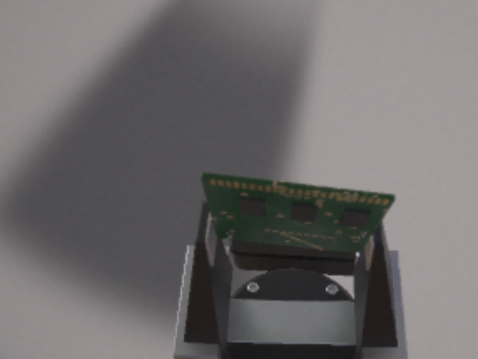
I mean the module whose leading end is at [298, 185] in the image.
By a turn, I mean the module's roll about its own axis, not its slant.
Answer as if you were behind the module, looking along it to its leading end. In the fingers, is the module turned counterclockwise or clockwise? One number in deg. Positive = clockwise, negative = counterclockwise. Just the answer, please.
-4
